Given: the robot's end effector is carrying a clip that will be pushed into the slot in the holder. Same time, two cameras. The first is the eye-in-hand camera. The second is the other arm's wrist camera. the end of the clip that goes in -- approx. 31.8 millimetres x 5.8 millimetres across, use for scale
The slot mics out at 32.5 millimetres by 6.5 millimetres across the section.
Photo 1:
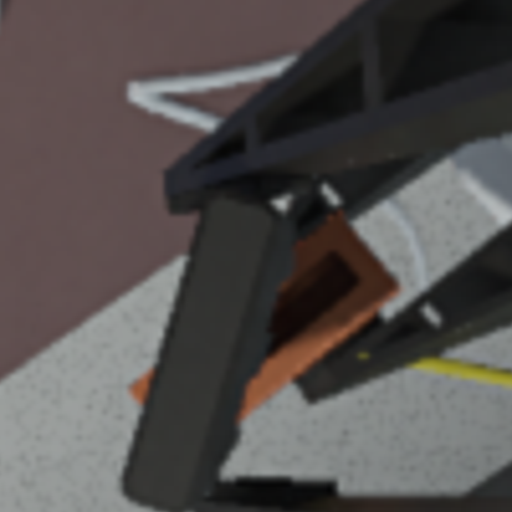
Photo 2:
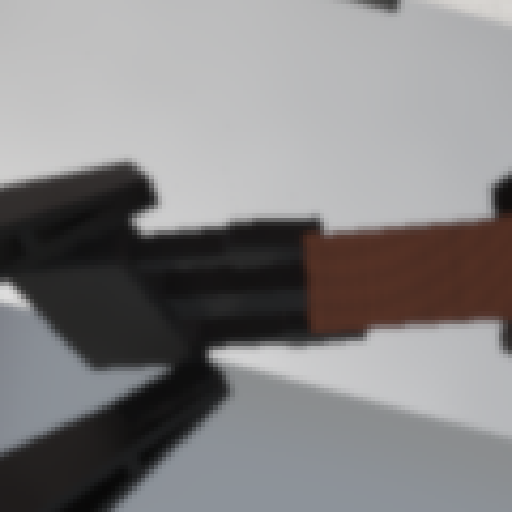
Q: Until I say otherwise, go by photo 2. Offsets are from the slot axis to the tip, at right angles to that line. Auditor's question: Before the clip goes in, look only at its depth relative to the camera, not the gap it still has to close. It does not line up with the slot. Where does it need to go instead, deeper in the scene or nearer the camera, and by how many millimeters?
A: Nearer the camera, 2 mm

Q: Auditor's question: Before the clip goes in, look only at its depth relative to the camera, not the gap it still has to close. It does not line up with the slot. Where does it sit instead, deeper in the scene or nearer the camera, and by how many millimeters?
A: Deeper in the scene, 2 mm
